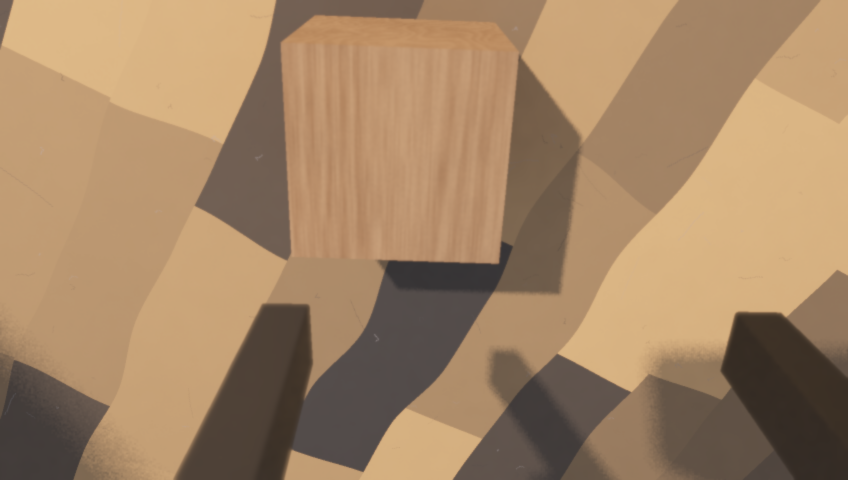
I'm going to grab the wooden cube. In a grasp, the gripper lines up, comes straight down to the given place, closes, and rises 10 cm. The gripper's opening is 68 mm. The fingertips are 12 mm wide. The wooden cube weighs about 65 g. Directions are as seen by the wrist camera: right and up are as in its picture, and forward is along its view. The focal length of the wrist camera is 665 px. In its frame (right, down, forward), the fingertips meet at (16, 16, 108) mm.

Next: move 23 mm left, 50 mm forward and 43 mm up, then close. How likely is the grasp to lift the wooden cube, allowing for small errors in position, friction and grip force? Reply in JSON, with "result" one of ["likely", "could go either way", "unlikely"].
{"result": "likely"}
